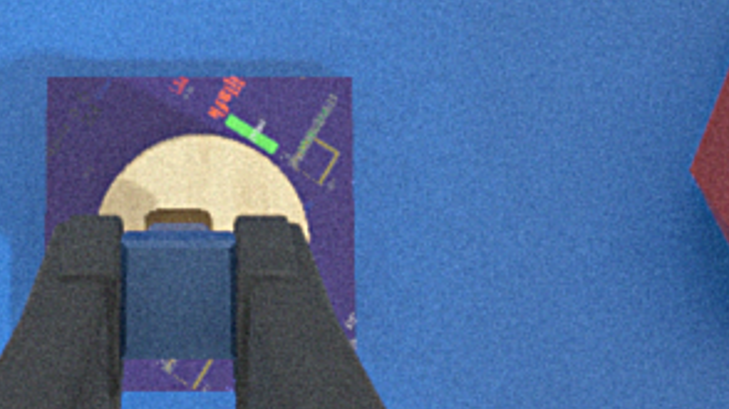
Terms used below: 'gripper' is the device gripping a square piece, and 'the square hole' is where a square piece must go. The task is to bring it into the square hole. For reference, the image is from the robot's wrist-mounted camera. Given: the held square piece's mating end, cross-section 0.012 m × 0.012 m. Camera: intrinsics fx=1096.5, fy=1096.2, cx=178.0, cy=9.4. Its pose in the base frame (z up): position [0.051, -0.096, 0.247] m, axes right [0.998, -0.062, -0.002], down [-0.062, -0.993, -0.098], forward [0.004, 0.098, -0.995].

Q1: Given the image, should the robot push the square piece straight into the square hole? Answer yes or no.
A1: No. Move the square piece 1.1 mm toward the top of the picture. Then guide it straight in.

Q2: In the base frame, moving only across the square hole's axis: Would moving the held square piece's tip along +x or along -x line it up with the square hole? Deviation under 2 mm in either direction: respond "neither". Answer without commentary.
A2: neither

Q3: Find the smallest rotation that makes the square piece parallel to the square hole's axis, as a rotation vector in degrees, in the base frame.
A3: [-1, 0, 0]

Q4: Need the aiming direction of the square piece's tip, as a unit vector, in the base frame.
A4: [0.00, 0.01, -1.00]
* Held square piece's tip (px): x=178, y=255
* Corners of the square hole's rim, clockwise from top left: x=143, y=208, x=213, y=208, x=213, y=279, x=143, y=279
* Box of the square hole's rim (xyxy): [143, 208, 213, 279]
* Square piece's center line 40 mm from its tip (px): x=178, y=291
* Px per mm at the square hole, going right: 5.1
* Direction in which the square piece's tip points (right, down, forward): [0.00, 0.09, 1.00]
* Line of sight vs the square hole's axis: 6°

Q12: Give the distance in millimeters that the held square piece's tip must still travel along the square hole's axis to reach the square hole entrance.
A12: Can't tell exactly from nearly end-on: roughly 2 to 25 mm. A look from the side would help.
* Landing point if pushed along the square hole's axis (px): x=178, y=250
